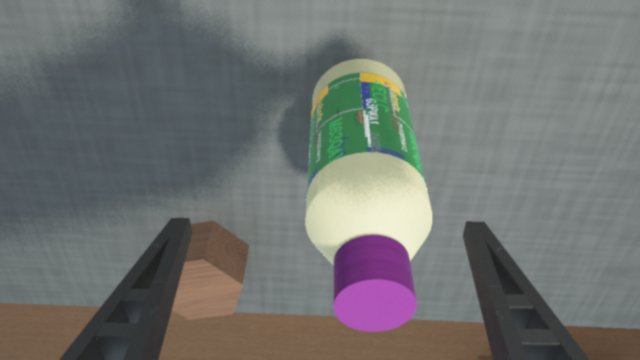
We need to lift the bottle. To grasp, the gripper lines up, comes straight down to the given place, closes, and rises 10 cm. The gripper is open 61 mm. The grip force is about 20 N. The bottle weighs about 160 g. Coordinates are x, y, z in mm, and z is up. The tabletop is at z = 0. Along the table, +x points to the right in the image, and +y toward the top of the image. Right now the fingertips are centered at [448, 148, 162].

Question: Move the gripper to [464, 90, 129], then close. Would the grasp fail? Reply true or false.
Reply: false

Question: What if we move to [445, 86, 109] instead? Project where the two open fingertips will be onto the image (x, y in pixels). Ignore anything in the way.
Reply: [238, 245] and [399, 248]

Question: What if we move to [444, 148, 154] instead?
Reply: [178, 201] and [437, 204]

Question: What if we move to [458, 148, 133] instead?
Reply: [251, 149] and [480, 152]

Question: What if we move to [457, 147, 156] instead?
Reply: [231, 209] and [494, 213]

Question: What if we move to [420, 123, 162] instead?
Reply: [96, 294] and [335, 298]

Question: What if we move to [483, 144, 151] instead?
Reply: [342, 204] and [593, 207]

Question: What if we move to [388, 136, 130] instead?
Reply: [14, 175] and [225, 178]
